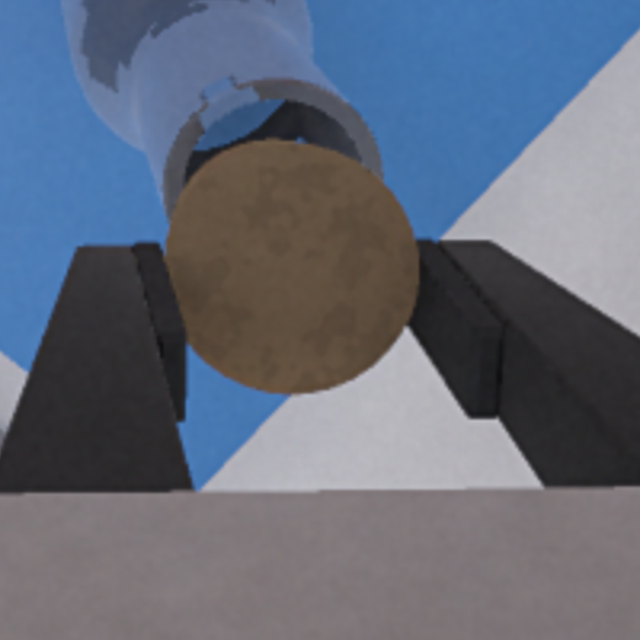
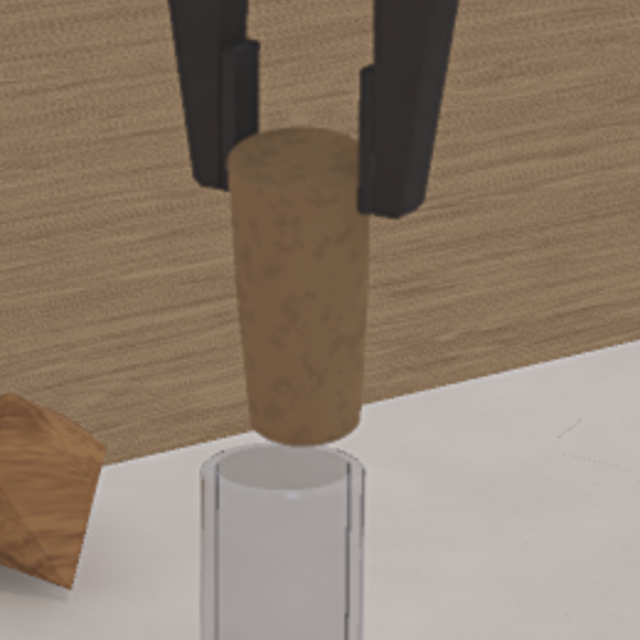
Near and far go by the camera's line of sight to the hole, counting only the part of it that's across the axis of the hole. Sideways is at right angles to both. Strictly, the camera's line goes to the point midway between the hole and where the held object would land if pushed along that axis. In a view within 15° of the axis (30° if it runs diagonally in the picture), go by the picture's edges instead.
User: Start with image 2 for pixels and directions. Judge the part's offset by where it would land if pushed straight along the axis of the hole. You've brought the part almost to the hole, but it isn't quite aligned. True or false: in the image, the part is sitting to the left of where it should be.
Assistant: False
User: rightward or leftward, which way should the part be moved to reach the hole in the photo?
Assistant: leftward
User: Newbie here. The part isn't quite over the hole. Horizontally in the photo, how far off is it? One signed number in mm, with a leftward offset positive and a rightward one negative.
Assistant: -2 mm
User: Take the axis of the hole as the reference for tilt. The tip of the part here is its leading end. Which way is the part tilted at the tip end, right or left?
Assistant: Right
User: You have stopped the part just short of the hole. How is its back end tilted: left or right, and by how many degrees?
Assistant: Left, 2°
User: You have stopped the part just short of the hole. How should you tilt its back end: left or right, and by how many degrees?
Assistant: Right, 2°
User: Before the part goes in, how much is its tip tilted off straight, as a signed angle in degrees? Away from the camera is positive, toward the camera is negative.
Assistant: +13°
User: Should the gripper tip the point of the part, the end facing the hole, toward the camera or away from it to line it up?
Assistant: Toward the camera
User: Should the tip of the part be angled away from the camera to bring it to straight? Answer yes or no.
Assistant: no
